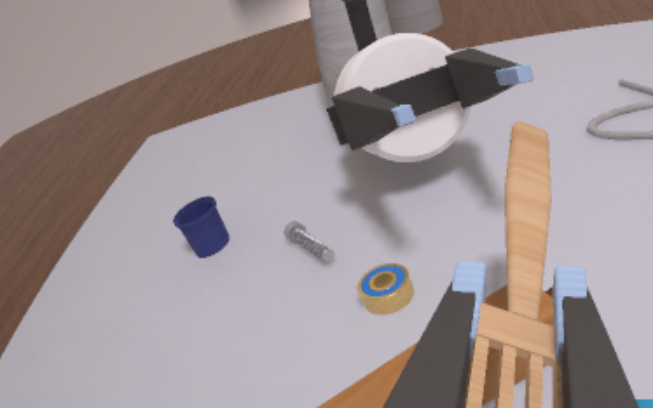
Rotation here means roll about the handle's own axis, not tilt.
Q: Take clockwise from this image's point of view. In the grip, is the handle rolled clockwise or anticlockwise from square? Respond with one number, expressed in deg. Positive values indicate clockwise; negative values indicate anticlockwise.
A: +19
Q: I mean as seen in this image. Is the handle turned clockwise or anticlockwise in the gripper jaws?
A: clockwise
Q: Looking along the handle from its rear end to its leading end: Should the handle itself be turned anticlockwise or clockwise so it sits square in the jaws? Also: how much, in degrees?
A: anticlockwise, 19 degrees
